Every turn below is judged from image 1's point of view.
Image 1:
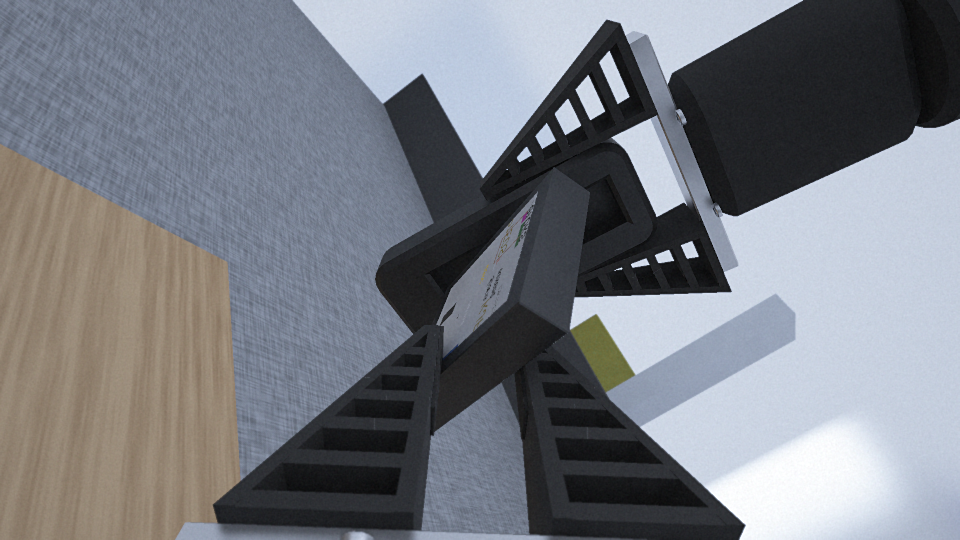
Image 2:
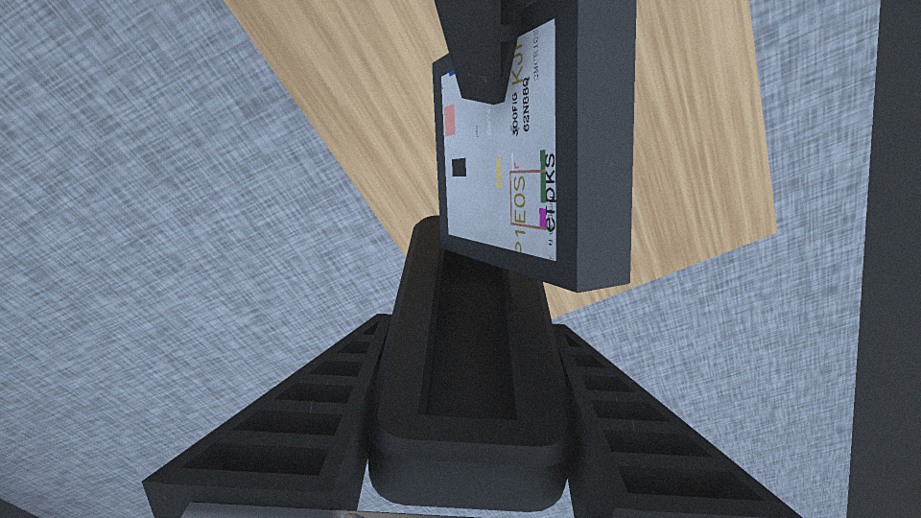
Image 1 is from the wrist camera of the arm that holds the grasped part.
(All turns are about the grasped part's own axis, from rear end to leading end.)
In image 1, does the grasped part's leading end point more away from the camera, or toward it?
Away
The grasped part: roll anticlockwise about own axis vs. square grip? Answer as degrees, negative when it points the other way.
-28
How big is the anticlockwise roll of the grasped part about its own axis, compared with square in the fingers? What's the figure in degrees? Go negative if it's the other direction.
-28
